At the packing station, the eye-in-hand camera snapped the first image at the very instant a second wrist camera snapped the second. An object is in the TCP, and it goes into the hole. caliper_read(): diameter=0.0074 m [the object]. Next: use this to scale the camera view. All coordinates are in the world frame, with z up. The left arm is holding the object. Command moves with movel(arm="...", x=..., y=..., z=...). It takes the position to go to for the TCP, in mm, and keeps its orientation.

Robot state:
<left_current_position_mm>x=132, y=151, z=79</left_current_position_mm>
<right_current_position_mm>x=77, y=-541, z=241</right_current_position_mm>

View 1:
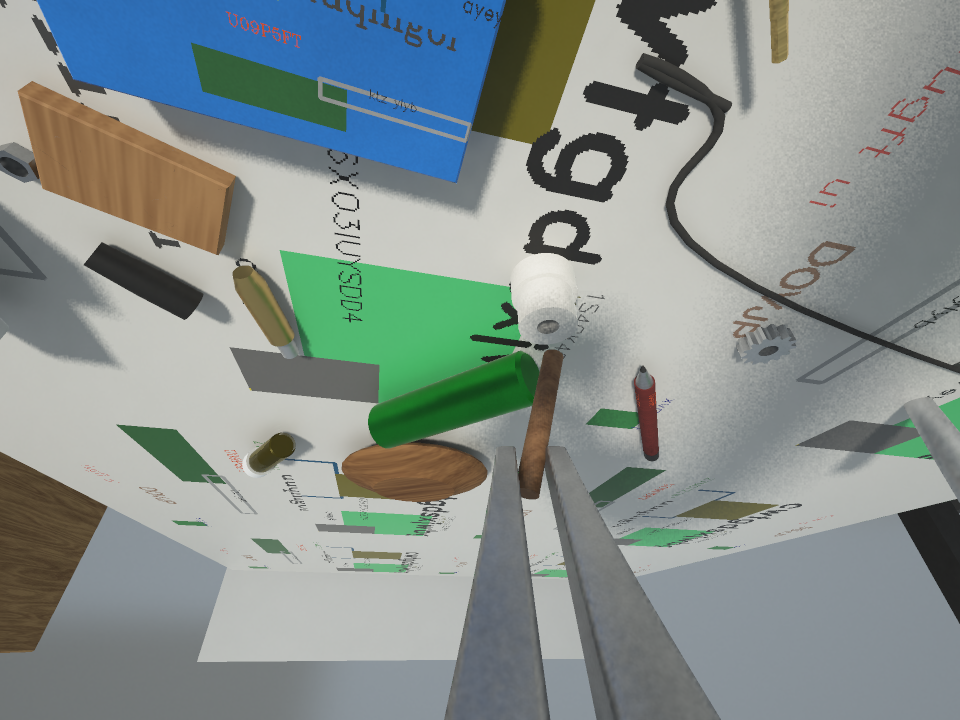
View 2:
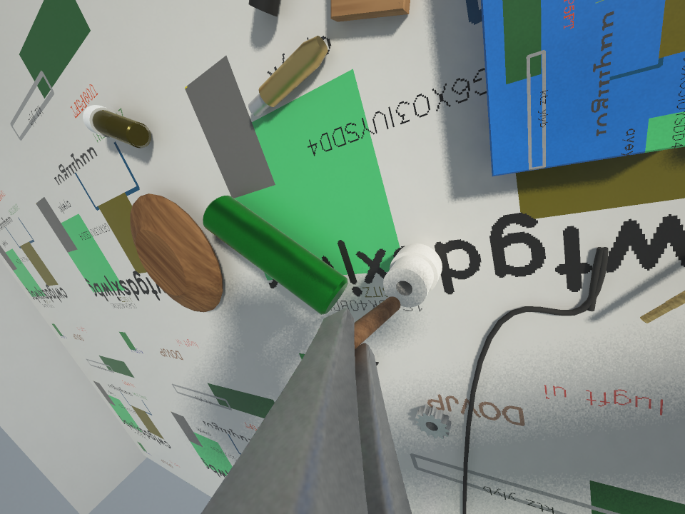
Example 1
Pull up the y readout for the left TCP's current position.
151 mm

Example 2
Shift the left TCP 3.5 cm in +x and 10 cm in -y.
movel(arm="left", x=167, y=51, z=79)
